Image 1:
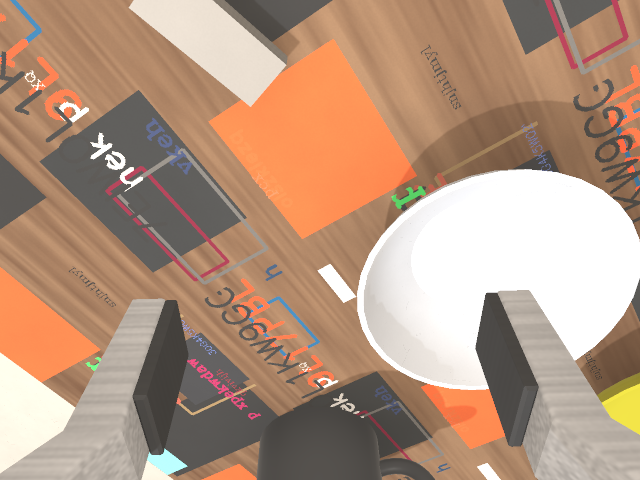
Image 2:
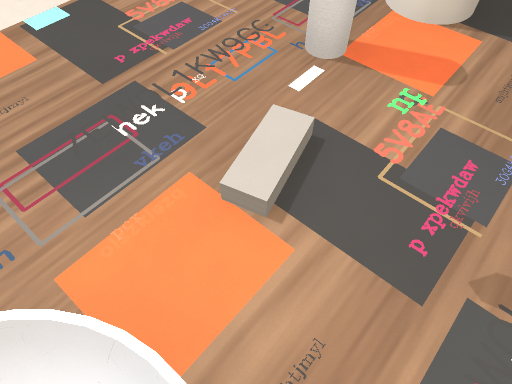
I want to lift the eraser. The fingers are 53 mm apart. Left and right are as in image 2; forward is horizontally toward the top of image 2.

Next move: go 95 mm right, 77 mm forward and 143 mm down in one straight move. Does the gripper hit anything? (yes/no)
no
